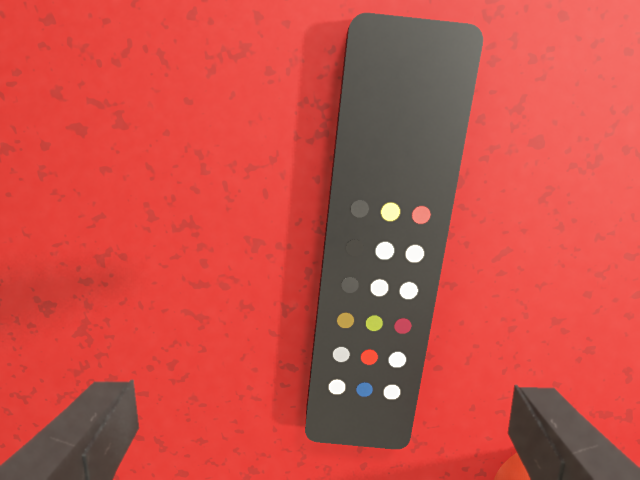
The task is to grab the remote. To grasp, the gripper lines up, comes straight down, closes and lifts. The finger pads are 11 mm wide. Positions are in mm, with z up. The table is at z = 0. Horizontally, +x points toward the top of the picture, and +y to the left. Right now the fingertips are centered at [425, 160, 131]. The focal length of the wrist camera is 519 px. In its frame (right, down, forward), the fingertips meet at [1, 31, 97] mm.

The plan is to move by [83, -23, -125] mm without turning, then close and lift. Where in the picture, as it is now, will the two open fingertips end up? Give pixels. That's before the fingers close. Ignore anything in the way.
[292, 7] and [483, 9]

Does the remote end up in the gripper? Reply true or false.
false

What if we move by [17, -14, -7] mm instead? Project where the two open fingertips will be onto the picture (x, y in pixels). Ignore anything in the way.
[214, 305] and [583, 310]

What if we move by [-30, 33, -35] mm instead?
[73, 421] and [332, 425]

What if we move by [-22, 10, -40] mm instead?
[160, 385] and [416, 388]
